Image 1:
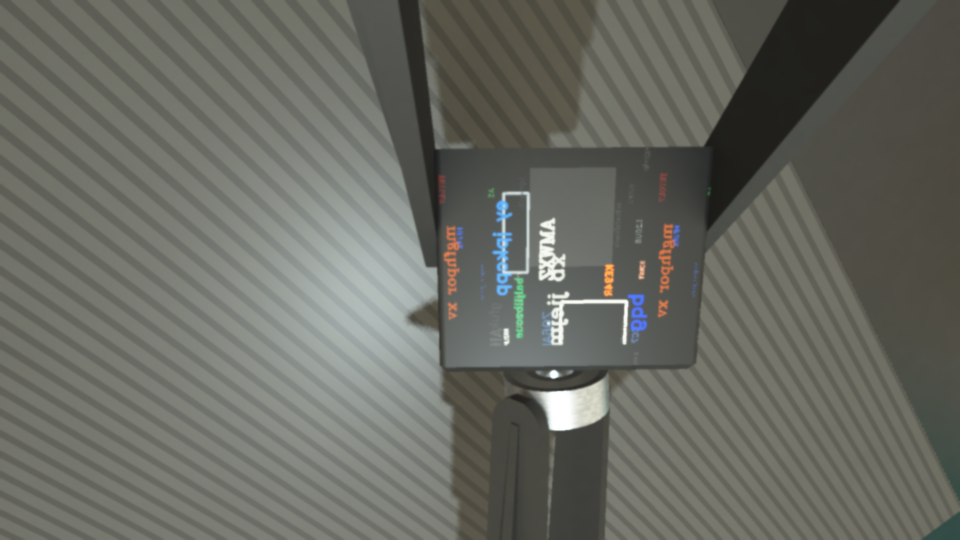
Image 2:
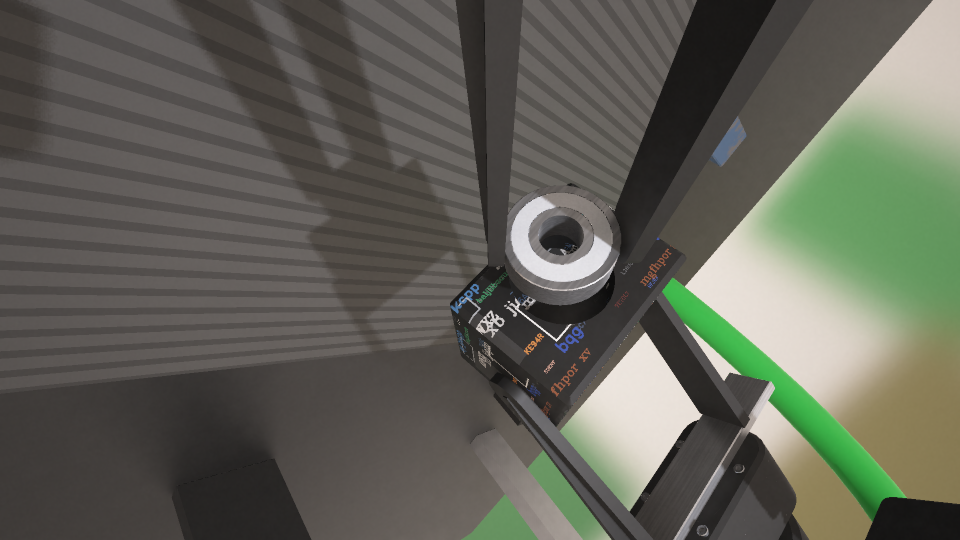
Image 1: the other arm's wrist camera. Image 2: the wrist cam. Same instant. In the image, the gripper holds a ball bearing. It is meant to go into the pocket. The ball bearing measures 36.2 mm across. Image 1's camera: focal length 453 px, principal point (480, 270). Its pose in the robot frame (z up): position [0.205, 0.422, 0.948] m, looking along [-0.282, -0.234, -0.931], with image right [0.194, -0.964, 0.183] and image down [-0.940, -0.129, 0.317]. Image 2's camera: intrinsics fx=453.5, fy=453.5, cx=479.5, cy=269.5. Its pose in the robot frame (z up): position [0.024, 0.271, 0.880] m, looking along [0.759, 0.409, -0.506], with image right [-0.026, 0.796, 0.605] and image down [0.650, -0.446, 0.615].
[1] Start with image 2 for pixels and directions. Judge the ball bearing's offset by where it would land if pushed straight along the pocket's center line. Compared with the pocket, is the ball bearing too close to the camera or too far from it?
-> Too far

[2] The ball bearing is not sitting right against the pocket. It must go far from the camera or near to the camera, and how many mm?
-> Near to the camera, by 0.9 mm.

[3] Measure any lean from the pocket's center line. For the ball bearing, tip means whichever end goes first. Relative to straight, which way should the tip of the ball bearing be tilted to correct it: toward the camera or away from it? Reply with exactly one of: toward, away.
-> toward

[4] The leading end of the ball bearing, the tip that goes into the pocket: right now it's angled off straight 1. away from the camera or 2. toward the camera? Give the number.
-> 1

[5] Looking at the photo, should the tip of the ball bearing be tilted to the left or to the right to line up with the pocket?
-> To the left.

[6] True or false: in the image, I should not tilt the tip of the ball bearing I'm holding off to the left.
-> False

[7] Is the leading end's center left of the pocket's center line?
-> Yes

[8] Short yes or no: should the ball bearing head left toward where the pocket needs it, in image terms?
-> No
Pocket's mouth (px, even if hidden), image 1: (555, 338)
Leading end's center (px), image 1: (554, 369)
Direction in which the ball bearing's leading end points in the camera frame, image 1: [-0.10, -0.98, -0.18]
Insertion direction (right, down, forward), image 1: [-0.01, -0.98, -0.18]
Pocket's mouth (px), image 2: (561, 274)
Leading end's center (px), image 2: (558, 253)
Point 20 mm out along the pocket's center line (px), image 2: (569, 245)
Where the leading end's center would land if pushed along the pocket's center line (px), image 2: (553, 270)
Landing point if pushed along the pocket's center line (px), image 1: (555, 335)
